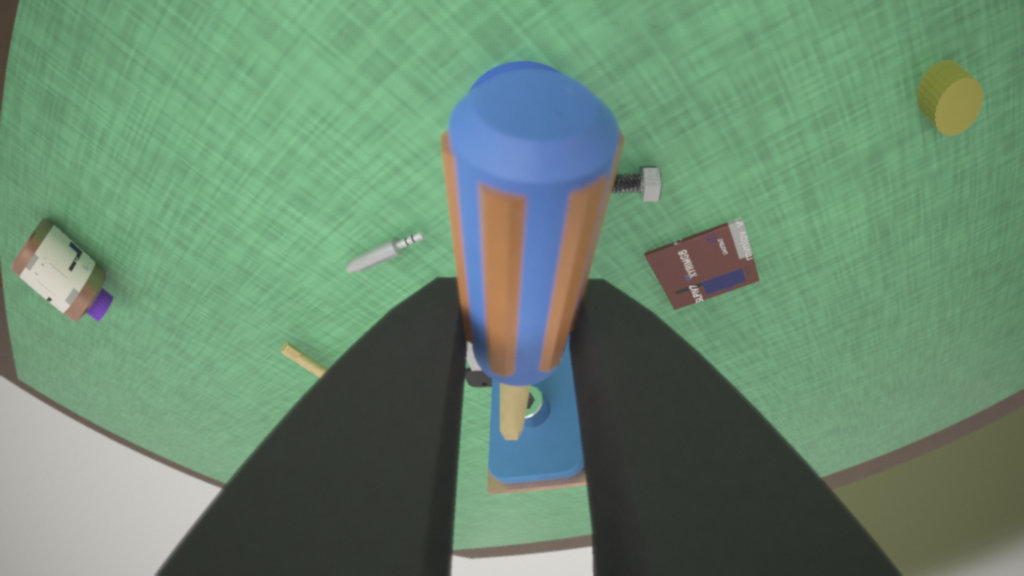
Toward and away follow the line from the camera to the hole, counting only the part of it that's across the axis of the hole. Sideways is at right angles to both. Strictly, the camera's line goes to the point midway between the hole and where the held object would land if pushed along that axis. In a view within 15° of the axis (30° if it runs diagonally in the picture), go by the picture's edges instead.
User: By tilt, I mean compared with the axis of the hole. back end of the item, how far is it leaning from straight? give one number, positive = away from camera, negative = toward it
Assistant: -21°
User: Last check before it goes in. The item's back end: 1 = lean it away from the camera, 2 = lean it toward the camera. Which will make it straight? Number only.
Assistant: 1
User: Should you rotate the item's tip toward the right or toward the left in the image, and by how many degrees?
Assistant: Toward the right, 13°
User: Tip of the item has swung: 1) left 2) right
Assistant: 1
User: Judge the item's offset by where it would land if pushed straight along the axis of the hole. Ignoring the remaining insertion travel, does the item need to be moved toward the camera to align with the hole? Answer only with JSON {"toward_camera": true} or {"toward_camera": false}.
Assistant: {"toward_camera": false}
